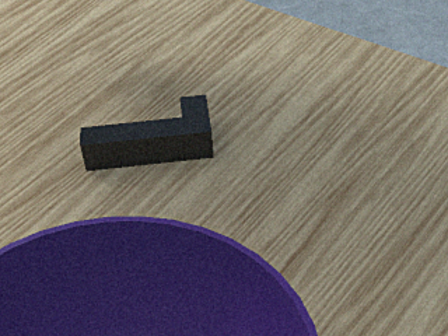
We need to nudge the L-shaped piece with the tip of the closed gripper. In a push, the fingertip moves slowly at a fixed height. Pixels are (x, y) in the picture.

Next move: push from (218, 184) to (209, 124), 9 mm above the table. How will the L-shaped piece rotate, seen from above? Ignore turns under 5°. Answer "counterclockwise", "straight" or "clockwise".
counterclockwise

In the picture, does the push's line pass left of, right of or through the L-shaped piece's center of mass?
Right of it

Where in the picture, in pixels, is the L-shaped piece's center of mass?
(157, 137)

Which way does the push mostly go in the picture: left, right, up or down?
up
